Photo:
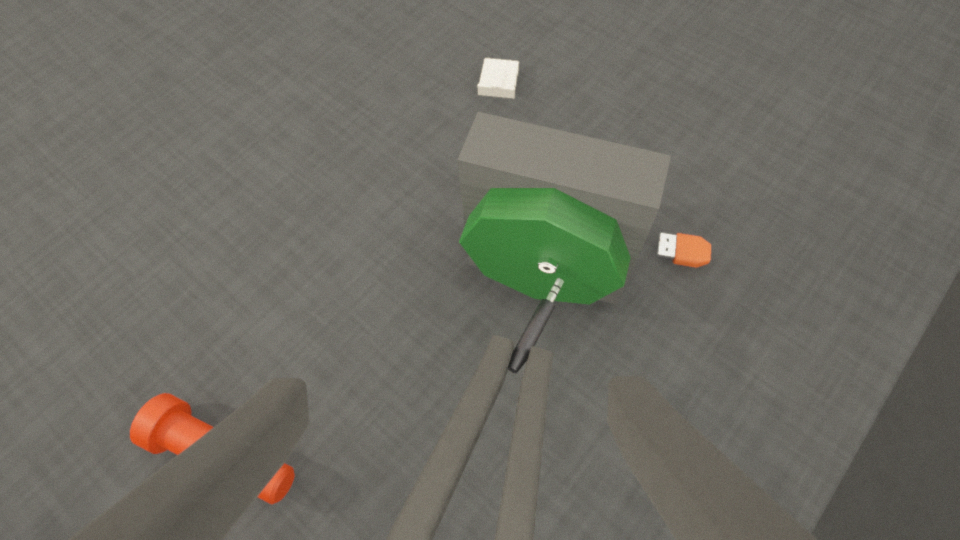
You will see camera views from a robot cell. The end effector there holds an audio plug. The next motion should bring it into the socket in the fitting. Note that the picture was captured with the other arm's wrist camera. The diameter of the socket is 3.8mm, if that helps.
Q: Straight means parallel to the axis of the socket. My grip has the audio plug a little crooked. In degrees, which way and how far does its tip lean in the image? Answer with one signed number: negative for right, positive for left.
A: -10°
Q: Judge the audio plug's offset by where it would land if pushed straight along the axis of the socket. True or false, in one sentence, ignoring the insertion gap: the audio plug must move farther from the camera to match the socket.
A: False, it must not move farther from the camera.
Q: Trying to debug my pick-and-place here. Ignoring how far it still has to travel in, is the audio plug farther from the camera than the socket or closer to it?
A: Farther
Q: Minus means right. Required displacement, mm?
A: 7.6 mm
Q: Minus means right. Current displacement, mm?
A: -7.6 mm
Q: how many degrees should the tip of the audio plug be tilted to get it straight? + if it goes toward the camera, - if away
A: +4°
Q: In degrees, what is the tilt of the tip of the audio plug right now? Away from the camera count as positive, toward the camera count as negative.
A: +4°
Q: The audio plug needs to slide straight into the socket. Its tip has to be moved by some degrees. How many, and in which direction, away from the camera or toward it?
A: 4 degrees, toward the camera.
